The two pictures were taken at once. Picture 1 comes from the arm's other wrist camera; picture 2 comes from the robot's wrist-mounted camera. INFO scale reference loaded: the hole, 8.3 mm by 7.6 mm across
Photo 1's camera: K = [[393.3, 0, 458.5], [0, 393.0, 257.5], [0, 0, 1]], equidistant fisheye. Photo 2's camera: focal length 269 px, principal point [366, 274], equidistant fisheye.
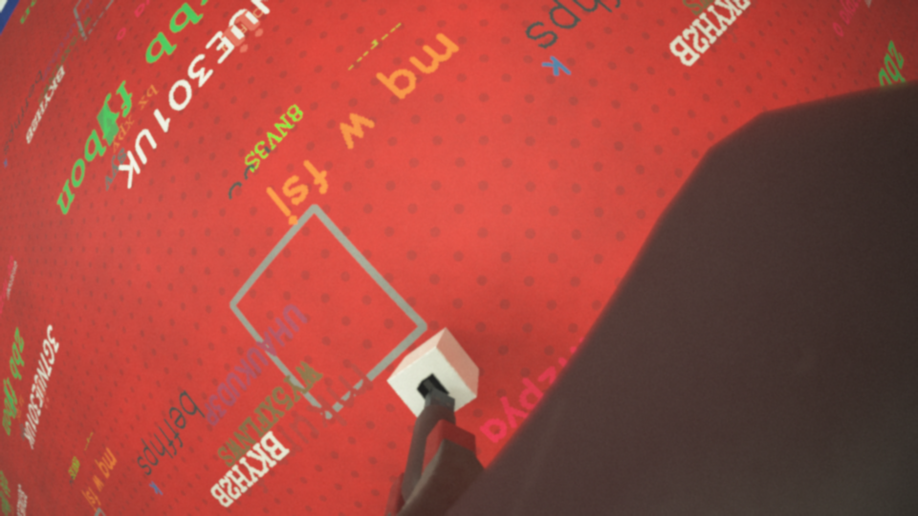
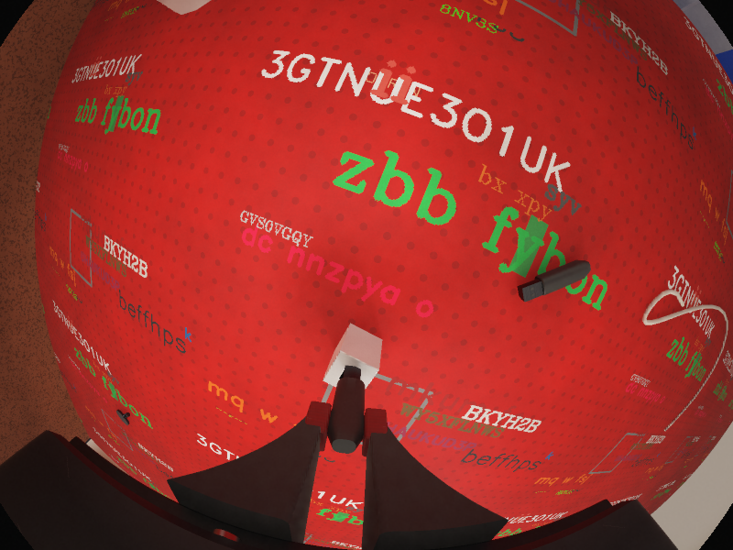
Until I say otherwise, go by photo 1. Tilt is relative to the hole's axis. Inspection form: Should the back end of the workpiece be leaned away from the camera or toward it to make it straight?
The back end should be leaned 6° toward the camera.
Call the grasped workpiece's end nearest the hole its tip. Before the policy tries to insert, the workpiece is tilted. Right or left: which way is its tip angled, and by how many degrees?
Left, 6 degrees
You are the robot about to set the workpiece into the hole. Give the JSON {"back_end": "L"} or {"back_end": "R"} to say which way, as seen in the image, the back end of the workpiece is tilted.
{"back_end": "R"}
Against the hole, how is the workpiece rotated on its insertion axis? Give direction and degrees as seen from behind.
Anticlockwise 21°
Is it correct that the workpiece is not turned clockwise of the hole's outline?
Yes
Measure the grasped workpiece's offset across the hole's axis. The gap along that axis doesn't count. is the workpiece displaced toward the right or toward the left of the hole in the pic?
toward the right
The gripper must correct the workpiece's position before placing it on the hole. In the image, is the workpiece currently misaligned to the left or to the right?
To the right
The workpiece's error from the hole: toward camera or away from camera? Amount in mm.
Away from camera, 2 mm.
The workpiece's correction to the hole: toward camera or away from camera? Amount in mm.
Toward camera, 2 mm.
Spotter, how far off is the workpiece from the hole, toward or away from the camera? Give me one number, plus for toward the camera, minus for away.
-2 mm
